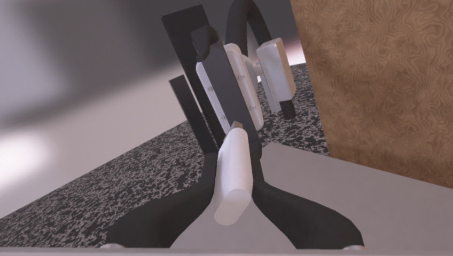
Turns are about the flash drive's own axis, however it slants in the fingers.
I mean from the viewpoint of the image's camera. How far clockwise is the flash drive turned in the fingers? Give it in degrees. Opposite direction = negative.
26.7
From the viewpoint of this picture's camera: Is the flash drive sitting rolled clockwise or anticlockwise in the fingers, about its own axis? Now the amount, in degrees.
clockwise, 26.7°
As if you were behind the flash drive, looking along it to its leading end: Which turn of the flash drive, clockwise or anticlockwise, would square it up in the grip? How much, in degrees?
anticlockwise, 26.7°
